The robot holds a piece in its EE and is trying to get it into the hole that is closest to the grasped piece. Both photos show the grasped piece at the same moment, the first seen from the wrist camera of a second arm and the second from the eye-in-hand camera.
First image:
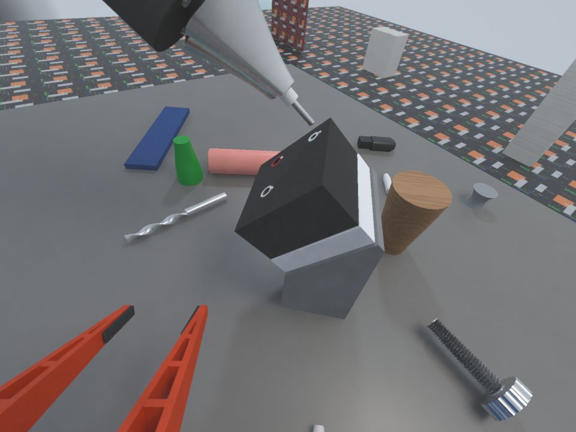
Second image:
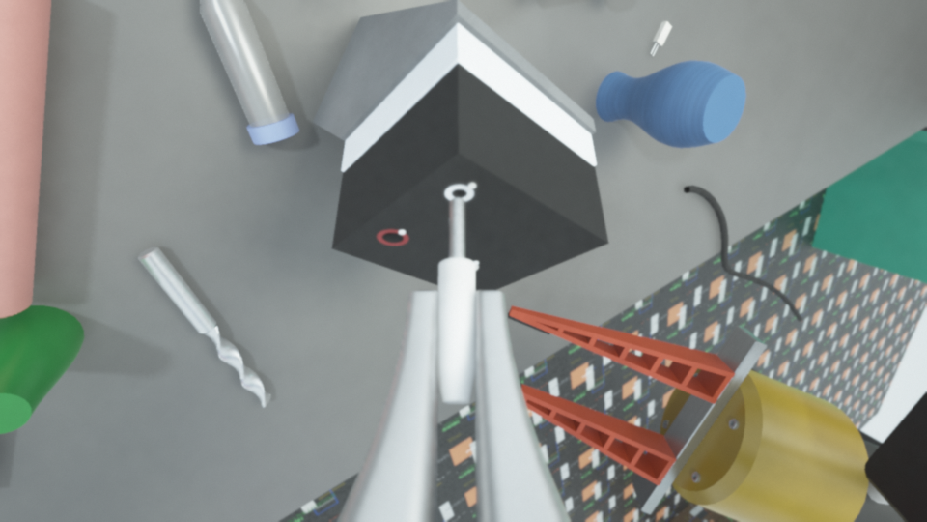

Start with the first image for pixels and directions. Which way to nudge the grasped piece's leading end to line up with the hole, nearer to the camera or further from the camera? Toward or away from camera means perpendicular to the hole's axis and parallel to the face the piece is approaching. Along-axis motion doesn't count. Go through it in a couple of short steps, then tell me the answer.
The first image: tip at (312, 124), hole at (313, 136)
The second image: tip at (457, 200), hole at (459, 193)
Let g be the gap along the axis, d the offset away from the first image's camera, and s the offset to the right in the first image
s ≈ 4.3 mm
In the first image it looks 5.9 mm out along the axis: 0.94 g + 0.34 d = 5.9
In the second image it looks -0.5 mm across the axis (right is positive): -0.94 d + 0.34 s = -0.5
Solving: g = 5.5 mm, d = 2.1 mm
Answer: nearer
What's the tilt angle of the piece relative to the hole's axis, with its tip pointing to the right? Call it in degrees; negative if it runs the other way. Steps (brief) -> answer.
Tip at (312, 124)
20 mm back along its center line: (290, 98)
If it were straight, that would be at (291, 97)
The difference has a component of 1.6 px to the left
At about 1.84 px/mm, that's 1.6 / 1.84 = 0.9 mm
Its tail end leans asin(0.9 / 20) = 3° that way, so its tip points to the right
Answer: 3
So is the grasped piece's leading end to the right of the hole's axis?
yes
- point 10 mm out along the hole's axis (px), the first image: (303, 124)
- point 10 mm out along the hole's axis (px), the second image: (459, 225)
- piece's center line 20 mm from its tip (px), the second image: (456, 273)
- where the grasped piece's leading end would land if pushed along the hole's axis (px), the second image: (457, 182)
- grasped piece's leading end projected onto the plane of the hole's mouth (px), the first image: (318, 131)
